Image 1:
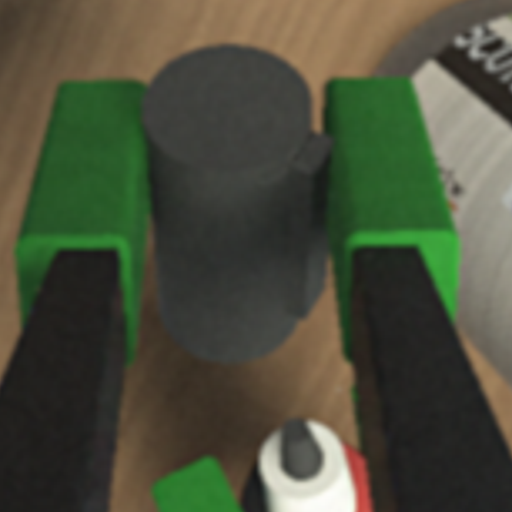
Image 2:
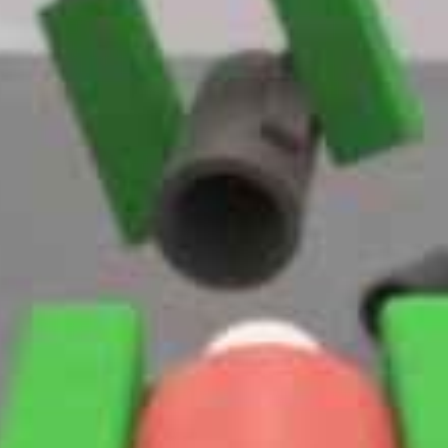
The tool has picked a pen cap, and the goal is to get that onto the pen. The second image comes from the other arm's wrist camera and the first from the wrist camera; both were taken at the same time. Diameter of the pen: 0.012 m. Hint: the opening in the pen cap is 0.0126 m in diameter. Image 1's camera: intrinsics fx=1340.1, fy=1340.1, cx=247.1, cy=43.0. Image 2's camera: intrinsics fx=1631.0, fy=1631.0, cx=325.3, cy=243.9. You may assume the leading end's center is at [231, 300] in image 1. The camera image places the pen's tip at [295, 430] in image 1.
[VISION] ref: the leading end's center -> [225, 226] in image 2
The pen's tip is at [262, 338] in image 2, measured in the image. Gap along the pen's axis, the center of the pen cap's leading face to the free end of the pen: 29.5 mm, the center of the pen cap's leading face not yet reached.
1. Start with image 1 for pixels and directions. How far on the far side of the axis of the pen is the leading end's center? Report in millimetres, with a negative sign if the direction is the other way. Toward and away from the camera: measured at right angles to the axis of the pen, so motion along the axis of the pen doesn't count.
1
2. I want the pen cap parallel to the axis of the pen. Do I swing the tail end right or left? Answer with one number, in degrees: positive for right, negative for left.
-7
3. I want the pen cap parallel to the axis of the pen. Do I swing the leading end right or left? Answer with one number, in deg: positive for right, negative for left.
7
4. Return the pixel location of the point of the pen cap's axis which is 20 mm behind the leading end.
[229, 187]
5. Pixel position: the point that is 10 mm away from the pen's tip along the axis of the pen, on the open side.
[286, 389]
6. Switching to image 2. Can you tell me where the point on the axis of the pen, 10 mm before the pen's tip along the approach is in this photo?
[261, 289]
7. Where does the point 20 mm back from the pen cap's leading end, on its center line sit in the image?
[247, 150]
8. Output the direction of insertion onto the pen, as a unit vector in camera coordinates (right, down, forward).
[0.05, 0.40, -0.91]
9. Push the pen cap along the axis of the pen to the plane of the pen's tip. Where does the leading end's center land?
[222, 357]
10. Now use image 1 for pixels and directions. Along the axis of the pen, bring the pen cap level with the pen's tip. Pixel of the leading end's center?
[264, 431]
